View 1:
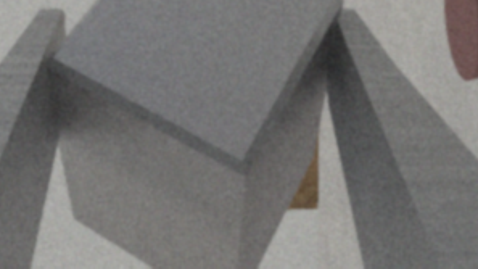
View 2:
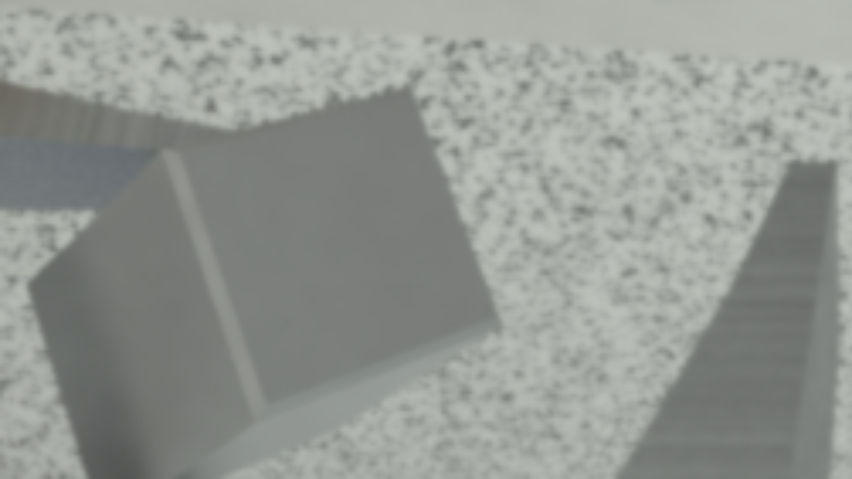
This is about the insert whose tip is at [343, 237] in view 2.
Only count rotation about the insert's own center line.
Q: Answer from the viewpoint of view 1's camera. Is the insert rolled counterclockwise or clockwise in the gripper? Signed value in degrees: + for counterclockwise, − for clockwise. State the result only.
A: -30
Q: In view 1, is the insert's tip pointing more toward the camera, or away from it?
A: away
